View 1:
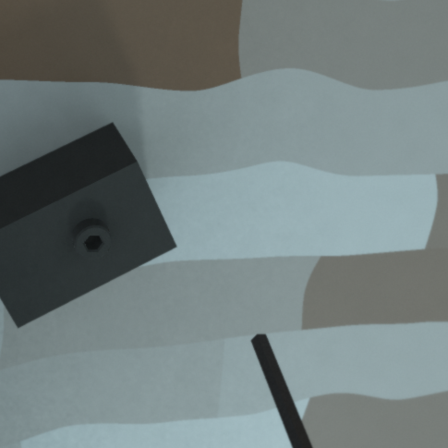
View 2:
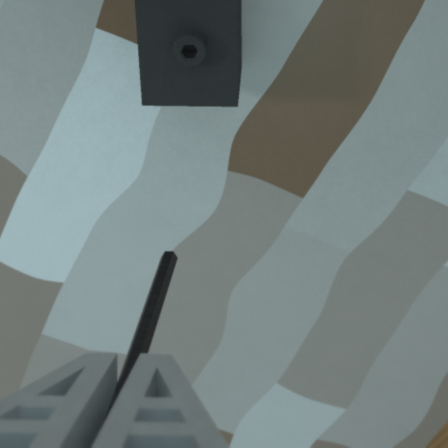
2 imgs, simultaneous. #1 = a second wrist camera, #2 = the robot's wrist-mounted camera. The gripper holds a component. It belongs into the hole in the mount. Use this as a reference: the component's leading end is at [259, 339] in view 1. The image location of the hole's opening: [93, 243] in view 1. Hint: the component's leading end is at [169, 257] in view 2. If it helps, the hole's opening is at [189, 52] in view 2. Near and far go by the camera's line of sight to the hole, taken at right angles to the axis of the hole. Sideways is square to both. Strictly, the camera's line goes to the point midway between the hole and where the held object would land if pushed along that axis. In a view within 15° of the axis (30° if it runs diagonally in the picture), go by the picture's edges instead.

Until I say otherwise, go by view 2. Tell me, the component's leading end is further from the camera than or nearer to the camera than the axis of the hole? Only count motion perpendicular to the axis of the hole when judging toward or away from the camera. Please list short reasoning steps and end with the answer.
View 2: leading end at [169, 257], hole at [189, 52]
View 1: leading end at [259, 339], hole at [93, 243]
Let g be the gap along the axis, d the offset away from view 2's camera, and s the offset to the right in view 2
s ≈ 4.9 mm
In view 2 it looks 39.4 mm out along the axis: 0.39 g + 0.92 d - 0.03 s = 39.4
In view 1 it looks 26.6 mm out along the axis: 0.49 g + 0.15 d - 0.86 s = 26.6
Solving: g = 57.1 mm, d = 18.8 mm
=> Further

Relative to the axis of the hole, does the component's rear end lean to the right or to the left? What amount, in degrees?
4 deg left

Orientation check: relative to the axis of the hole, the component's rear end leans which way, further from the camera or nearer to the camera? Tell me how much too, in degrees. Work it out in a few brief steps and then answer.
If it were straight, the component would be seen about 36° from end-on
It's seen about 30° from end-on
Its rear end leans 36 - 30 = 6° nearer to the camera, so its leading end points further from the camera
=> 6 deg nearer

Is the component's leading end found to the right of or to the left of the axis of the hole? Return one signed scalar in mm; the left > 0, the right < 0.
-4.9

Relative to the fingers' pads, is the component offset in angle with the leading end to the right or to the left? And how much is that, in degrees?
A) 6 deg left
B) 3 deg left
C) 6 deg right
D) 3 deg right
D
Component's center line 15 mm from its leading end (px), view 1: [283, 399]
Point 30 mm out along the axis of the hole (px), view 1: [124, 313]
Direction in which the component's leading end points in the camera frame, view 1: [-0.24, -0.44, 0.87]
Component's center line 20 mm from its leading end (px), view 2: [151, 313]
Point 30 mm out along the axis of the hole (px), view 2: [176, 106]
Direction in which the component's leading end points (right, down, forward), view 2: [0.04, -0.37, 0.93]
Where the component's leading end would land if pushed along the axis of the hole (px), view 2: [195, 122]
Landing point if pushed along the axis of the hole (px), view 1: [170, 201]
